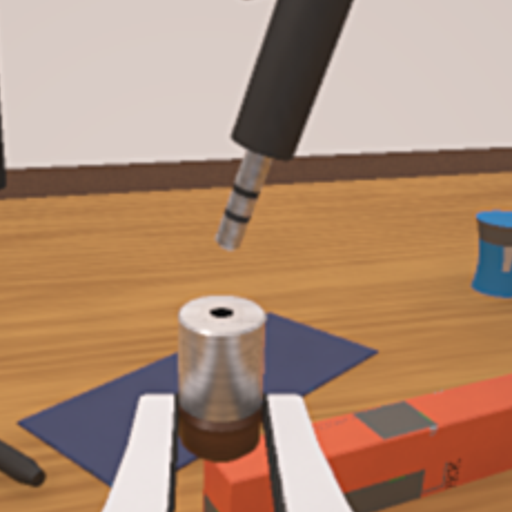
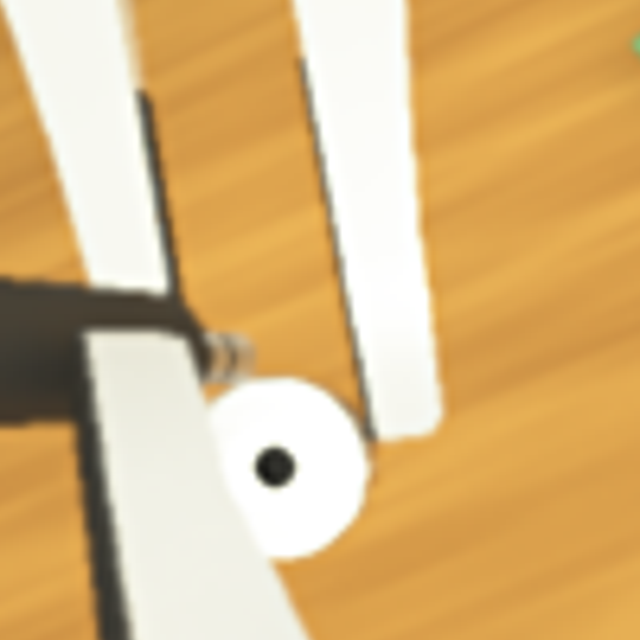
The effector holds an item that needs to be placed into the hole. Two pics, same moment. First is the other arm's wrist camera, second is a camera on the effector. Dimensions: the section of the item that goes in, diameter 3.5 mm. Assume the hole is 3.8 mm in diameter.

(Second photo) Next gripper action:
Swing the item's tail end 18 degrees right, pivoting on its tip. Move the item 1.3 mm right and 7.7 mm toward the bottom of the picture. Then push it straight in.
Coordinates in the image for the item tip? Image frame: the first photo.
x=226, y=246
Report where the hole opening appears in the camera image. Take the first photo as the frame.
x=221, y=313
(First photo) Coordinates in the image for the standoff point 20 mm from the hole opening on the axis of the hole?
x=223, y=183
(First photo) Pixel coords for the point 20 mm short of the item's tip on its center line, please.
x=278, y=100
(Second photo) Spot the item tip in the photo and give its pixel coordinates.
x=236, y=358
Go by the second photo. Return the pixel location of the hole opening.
x=275, y=467
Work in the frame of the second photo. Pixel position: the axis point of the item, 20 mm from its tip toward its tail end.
x=106, y=354
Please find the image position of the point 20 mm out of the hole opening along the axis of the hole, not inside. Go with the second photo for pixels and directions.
x=251, y=476
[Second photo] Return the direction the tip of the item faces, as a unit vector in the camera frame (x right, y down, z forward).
[0.54, 0.15, 0.83]
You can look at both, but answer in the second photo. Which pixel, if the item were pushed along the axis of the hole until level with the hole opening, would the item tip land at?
x=253, y=362
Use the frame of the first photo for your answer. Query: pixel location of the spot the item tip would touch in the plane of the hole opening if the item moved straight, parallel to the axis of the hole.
x=224, y=337
